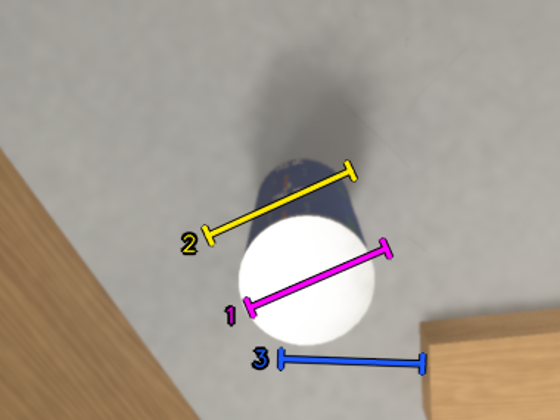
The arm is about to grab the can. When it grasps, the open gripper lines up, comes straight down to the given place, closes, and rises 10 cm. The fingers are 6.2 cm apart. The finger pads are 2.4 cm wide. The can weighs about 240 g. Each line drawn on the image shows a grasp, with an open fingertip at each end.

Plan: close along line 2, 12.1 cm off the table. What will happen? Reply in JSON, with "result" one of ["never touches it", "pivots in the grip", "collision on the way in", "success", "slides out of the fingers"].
{"result": "slides out of the fingers"}
